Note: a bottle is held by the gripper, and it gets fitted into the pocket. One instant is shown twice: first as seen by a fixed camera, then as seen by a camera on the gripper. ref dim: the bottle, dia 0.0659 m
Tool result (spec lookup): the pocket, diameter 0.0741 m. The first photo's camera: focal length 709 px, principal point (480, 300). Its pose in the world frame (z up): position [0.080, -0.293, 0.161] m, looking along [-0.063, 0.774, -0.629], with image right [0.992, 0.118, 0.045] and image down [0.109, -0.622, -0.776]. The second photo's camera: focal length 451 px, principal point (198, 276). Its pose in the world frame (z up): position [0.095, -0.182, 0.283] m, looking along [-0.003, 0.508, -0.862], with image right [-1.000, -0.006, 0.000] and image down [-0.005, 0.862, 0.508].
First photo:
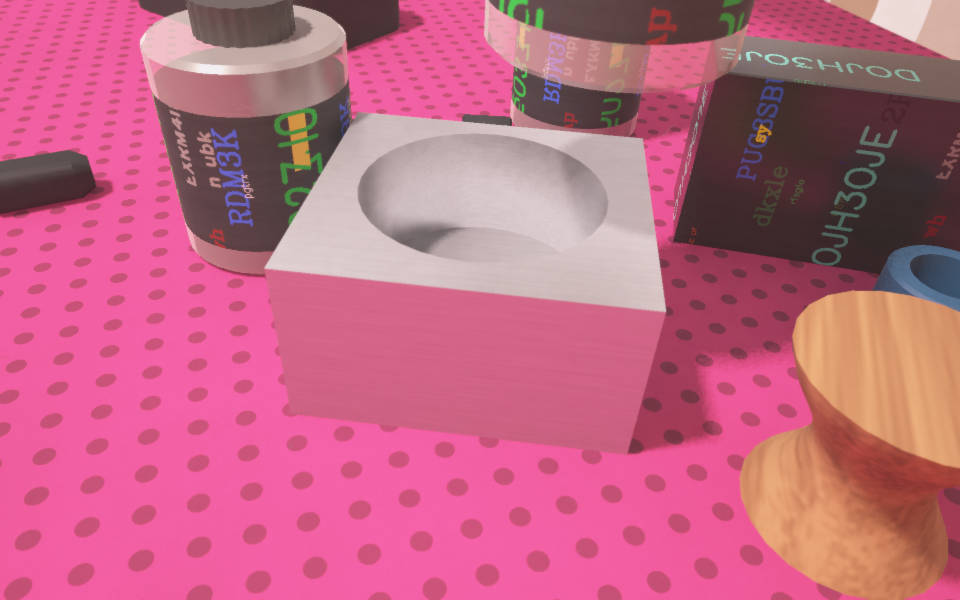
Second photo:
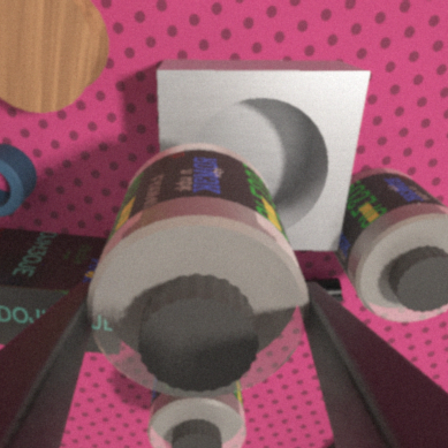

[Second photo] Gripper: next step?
Move the bottle 31 mm right. Then push it straight in.

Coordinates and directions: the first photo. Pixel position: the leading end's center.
(608, 45)

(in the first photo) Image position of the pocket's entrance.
(483, 189)

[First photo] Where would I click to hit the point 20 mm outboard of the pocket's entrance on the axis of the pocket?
(486, 127)

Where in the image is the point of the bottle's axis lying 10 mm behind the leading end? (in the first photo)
(614, 6)

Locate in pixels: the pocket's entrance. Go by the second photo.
(256, 173)

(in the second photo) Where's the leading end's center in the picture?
(198, 216)

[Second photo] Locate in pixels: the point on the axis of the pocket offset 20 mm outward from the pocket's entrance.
(261, 186)

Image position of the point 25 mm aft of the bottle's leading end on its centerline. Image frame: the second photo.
(198, 241)

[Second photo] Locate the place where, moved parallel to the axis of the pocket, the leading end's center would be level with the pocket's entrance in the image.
(198, 184)

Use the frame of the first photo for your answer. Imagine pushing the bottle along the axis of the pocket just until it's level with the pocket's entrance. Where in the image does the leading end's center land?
(585, 189)

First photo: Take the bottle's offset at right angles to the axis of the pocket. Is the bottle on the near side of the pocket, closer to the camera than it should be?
No

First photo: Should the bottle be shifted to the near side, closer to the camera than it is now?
Yes
